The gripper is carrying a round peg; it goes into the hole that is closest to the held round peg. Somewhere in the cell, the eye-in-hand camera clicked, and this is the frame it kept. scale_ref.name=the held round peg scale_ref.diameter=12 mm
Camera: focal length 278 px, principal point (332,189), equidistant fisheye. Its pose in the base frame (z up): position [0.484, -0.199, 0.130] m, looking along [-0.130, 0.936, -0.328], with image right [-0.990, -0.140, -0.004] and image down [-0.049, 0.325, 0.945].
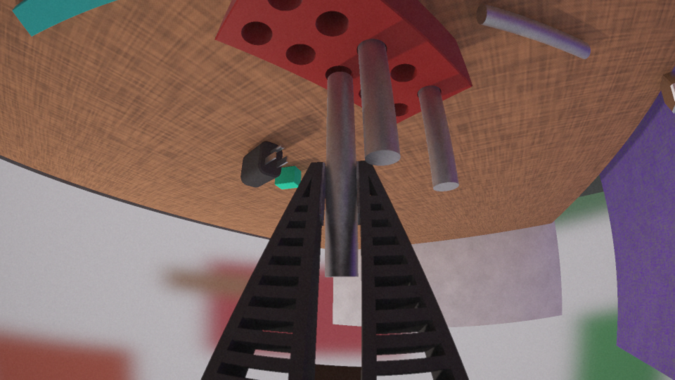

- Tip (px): (340,80)
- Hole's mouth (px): (339,75)
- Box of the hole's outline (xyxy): [325, 65, 352, 83]
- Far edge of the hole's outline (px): (339,83)
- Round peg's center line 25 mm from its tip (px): (340,124)
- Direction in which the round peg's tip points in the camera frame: [0.00, -0.94, 0.33]
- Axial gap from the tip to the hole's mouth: 2.6 mm
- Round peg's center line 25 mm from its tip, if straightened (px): (340,124)
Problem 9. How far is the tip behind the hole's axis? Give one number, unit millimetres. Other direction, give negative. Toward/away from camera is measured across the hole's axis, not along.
+0.8
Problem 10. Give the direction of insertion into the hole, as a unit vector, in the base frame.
[0.00, 0.00, -1.00]
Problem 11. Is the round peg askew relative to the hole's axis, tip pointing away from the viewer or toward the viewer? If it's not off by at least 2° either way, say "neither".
neither
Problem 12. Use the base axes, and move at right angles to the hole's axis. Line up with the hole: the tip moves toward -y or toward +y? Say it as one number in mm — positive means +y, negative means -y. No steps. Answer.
-0.7
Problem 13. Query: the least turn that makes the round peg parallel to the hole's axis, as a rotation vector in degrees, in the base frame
[0, 0, 0]
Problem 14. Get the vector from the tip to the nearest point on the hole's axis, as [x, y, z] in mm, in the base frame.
[0.6, -0.7, 0.0]
